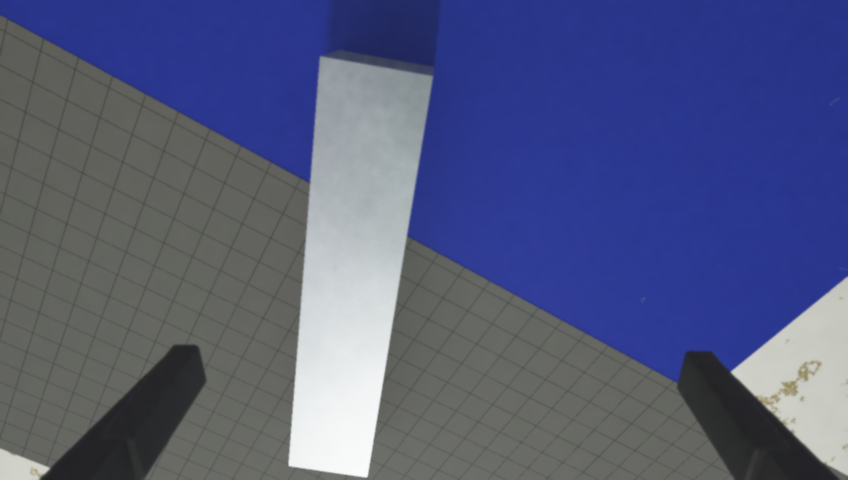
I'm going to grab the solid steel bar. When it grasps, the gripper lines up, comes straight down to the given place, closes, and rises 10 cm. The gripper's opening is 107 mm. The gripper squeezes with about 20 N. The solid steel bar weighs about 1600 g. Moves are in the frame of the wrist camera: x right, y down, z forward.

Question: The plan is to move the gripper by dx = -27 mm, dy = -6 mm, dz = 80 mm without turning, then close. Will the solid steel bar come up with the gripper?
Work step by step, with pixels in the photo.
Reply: Open fingertips: (222, 297) and (501, 300)
Their height above the table: 35 mm
Way in: clear.
Between the pads: nothing. They close 3 mm short of it.
Answer: No.

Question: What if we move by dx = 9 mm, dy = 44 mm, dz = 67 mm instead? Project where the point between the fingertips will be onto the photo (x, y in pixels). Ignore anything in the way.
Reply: (457, 444)

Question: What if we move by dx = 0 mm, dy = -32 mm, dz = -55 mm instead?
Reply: (451, 208)

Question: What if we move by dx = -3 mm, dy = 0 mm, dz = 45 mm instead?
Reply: (424, 330)

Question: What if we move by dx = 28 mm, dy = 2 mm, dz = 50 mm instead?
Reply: (521, 333)

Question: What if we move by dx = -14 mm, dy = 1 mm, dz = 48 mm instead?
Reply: (391, 332)

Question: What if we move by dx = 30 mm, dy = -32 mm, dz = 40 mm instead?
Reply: (532, 229)
